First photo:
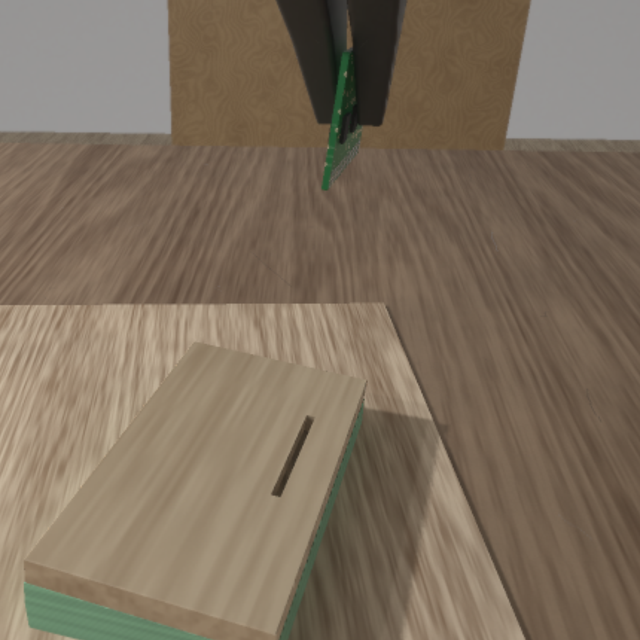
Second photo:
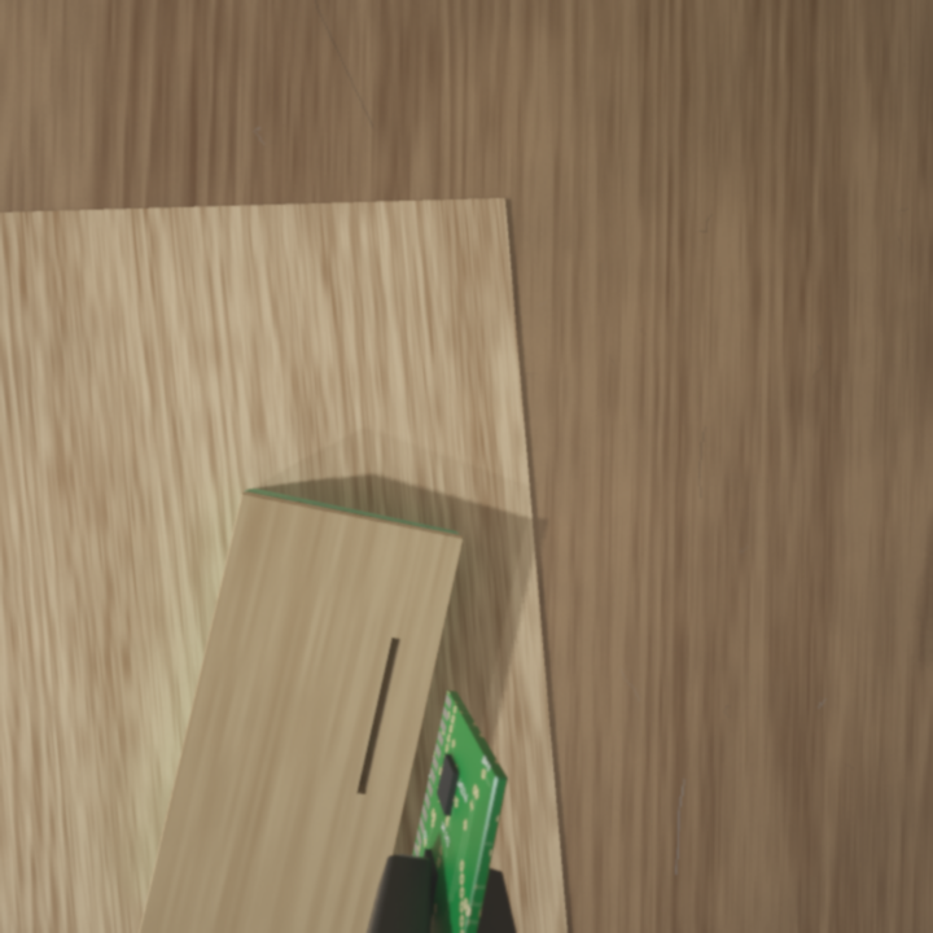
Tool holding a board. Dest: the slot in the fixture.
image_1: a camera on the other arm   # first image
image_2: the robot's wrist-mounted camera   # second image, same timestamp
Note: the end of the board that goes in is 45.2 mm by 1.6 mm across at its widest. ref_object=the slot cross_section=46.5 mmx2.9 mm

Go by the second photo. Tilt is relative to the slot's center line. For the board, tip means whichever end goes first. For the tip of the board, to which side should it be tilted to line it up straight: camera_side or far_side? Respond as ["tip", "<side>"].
["tip", "camera_side"]
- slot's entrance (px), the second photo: [379, 715]
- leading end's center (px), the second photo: [423, 827]
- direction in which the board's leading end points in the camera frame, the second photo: [-0.22, 0.02, 0.98]
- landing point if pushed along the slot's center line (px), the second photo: [381, 663]
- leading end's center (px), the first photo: [341, 170]
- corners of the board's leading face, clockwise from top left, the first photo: [352, 152], [358, 153], [327, 190], [321, 189]

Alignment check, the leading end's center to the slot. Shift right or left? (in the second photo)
left
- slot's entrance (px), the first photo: [294, 453]
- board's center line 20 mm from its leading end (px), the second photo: [445, 912]
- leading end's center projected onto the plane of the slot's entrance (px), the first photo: [297, 426]
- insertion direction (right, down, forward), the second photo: [-0.22, -0.02, 0.97]

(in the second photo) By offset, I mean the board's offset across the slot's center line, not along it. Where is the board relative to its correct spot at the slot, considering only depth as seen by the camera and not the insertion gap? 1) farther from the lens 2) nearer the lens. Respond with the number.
2

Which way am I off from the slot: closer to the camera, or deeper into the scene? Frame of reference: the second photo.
Closer to the camera.
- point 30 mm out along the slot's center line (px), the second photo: [388, 767]
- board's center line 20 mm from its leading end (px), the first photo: [354, 87]
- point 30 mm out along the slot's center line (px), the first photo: [309, 366]
